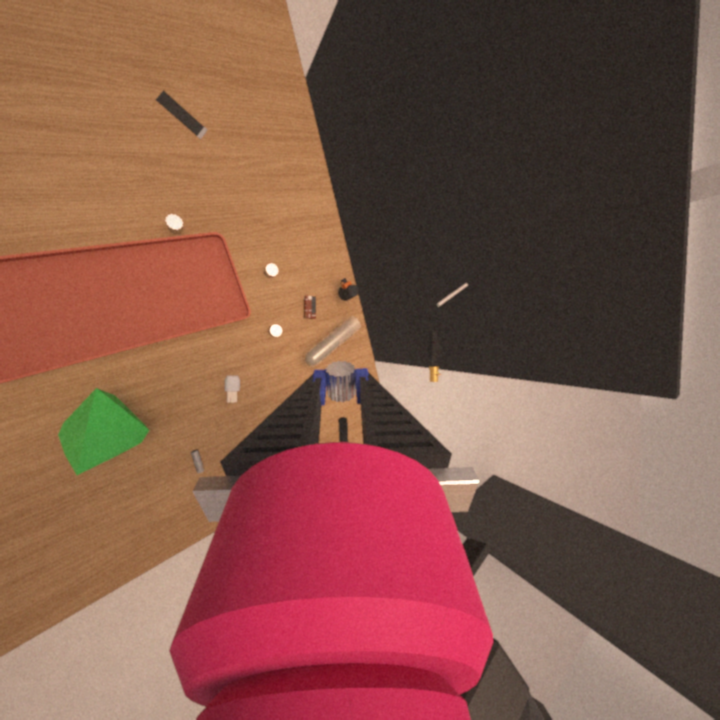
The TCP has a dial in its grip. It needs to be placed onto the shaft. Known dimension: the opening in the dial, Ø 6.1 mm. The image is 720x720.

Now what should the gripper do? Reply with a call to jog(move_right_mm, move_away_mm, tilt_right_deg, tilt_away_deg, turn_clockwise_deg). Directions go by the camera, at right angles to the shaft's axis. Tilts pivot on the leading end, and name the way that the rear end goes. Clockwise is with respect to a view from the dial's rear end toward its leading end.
jog(0.1, -0.1, 0, 0, 0)
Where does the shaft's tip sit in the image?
x=342, y=419
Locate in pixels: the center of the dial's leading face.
x=341, y=393
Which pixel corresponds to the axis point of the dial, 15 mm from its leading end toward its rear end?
x=340, y=371
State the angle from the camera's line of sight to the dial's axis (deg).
53°
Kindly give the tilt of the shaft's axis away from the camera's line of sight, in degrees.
48°
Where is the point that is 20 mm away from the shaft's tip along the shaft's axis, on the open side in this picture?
x=341, y=393
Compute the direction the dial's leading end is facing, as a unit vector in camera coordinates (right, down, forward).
[0.01, 0.86, 0.52]
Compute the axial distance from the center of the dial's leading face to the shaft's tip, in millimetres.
20.1 mm
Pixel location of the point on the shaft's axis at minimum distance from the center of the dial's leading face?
x=341, y=393
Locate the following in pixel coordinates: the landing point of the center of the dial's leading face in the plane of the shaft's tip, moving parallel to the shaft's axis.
x=342, y=419
